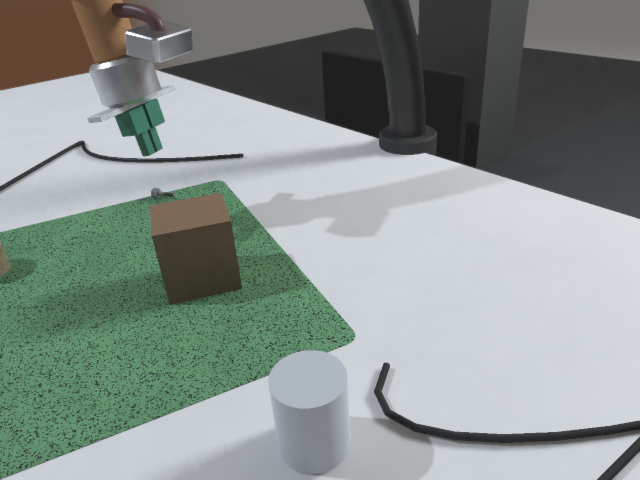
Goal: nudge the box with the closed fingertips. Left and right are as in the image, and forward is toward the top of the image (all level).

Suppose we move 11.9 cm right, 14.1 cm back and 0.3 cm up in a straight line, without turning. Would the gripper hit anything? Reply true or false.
false
